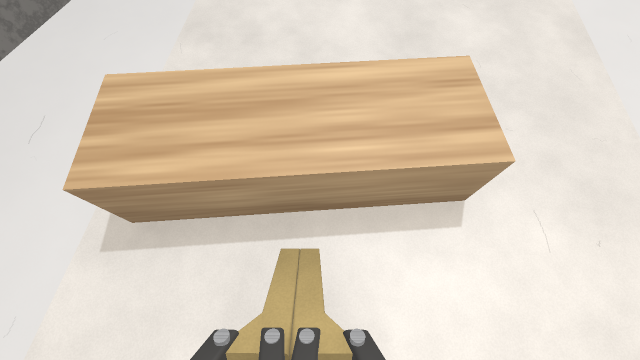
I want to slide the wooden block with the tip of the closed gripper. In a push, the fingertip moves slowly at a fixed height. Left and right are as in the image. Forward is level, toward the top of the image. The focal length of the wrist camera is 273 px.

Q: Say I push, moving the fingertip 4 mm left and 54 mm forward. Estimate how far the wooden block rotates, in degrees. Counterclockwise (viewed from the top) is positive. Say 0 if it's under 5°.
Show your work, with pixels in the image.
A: The push goes from [300, 267] to [295, 165].
In the image, it goes mostly up.
The center of mass is at [296, 141]. Projected to the push's height, it's at [298, 153].
The push's line passes through the center of mass.
Pushing up, through the center of mass, slides it with almost no turn.
Answer: 0
